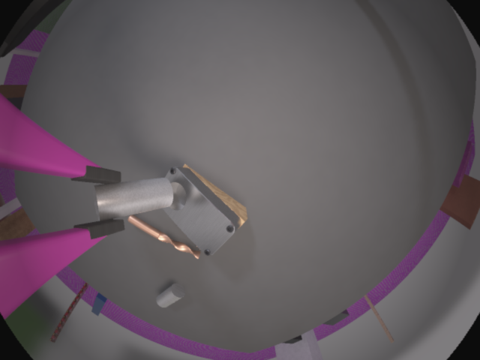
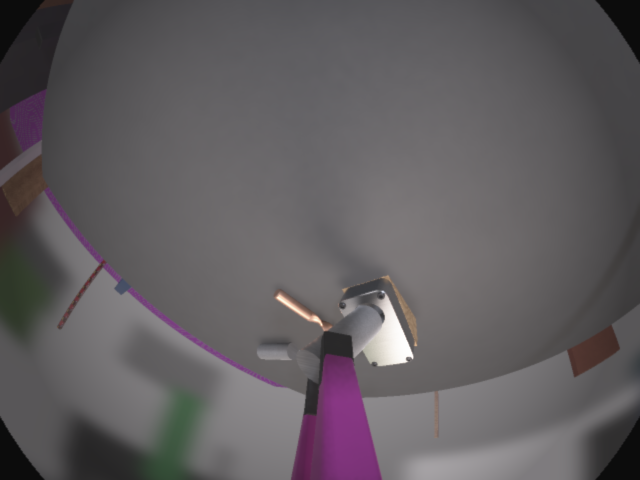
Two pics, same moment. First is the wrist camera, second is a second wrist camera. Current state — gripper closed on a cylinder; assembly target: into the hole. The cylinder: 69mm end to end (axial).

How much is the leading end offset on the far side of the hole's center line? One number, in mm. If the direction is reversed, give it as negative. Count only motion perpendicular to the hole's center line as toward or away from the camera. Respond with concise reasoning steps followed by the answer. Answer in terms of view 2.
View 2: leading end at (367, 320), hole at (369, 316)
View 1: leading end at (165, 192), hole at (175, 196)
Let g be the gap along the axis, d the offset away from view 2's camera, and s the offset to the right in view 2
s ≈ -0.5 mm
In view 2 it looks 3.7 mm out along the axis: 0.64 g + 0.77 d = 3.7
In view 1 it looks -6.0 mm across the axis (down is positive): 1.0 d + 0.02 s = -6.0
Solving: g = 13.0 mm, d = -6.0 mm
Answer: -6.0
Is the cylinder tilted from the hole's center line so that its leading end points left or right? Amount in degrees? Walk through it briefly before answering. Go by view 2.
Leading end at (367, 320)
50 mm back along its center line: (330, 352)
If it were straight, that would be at (350, 364)
The difference has a component of 23.2 px left
At about 1.45 px/mm, that's 23.2 / 1.45 = 16.0 mm
Its tail end leans asin(16.0 / 50) = 19° that way, so its leading end points right
Answer: right, 19°
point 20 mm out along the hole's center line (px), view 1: (162, 199)
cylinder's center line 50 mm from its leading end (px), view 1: (116, 200)
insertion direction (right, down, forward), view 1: [0.28, -0.06, 0.96]
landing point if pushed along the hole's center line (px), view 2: (370, 311)
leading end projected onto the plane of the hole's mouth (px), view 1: (173, 190)
